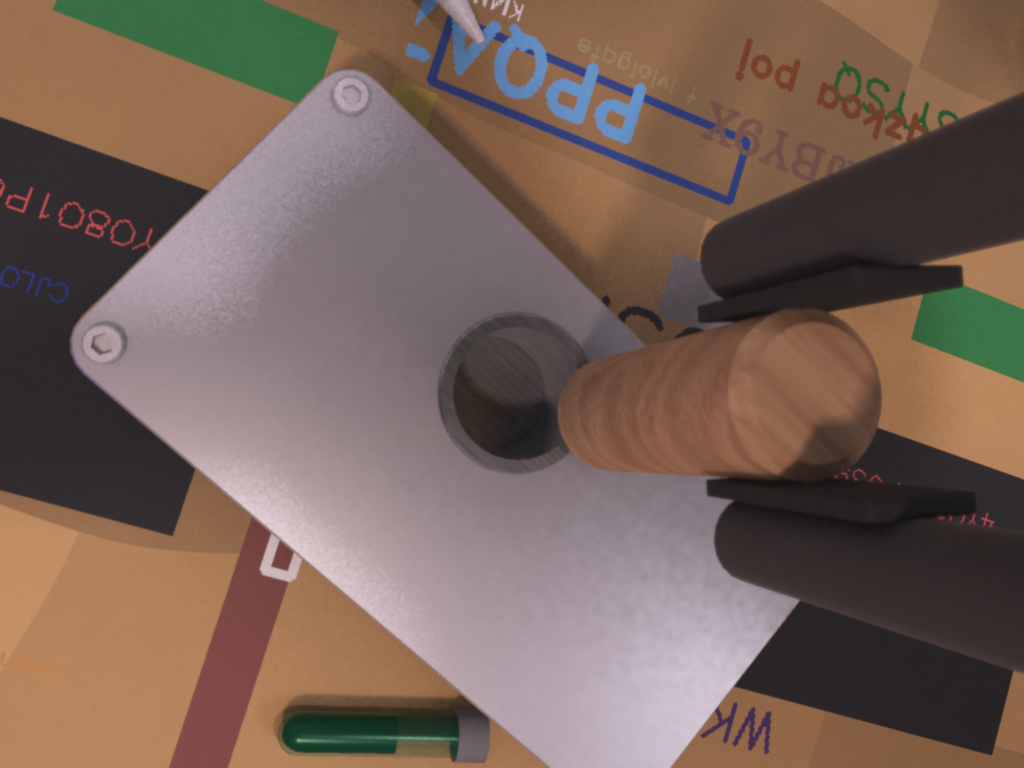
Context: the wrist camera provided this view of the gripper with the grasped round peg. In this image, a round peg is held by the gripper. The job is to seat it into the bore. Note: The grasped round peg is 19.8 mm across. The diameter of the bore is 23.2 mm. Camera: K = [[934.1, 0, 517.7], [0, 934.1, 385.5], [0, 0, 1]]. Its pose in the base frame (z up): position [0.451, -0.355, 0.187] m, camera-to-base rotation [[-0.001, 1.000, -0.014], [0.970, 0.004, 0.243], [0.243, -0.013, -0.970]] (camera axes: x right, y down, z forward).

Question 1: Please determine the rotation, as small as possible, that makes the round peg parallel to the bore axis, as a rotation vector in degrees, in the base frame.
[2, 3, 0]
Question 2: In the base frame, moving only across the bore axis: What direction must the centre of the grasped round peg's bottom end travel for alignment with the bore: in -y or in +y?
-y
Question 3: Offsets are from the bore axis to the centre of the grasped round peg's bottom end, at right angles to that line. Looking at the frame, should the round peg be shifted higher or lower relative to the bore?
Higher
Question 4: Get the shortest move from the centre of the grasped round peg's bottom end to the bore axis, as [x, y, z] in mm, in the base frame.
[-3.8, -16.0, 0.0]
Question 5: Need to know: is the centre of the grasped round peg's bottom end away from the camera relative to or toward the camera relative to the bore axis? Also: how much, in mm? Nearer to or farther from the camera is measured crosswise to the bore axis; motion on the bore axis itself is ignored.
away, 16.1 mm
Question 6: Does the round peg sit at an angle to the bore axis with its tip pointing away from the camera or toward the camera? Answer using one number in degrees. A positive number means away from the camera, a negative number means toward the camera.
-2
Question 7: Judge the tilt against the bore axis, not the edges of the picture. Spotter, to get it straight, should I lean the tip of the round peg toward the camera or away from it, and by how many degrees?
Away from the camera, 2°
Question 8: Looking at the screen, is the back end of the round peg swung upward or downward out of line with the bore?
upward
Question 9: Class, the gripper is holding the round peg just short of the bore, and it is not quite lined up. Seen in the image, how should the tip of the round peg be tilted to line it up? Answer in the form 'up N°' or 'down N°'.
up 3°
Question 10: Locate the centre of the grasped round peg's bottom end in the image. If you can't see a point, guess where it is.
(607, 414)
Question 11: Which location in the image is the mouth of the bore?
(518, 393)
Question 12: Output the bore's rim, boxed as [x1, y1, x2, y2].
[453, 327, 582, 459]
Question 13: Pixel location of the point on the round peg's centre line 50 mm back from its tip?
(750, 399)
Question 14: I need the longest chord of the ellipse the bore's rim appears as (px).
133 px
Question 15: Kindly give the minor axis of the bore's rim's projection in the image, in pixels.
128 px
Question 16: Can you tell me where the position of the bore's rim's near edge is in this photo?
(453, 391)
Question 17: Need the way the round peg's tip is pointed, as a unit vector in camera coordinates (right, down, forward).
[-0.27, 0.07, 0.96]
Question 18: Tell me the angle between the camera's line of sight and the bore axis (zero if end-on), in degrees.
14°
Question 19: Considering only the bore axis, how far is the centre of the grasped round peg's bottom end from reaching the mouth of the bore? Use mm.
Hard to tell from nearly end-on: probably 0 to 14 mm. A look from the side would help.
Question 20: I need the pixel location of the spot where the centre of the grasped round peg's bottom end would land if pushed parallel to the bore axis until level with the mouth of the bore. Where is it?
(606, 414)
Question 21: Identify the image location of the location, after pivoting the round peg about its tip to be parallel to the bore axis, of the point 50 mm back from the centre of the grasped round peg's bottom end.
(740, 421)
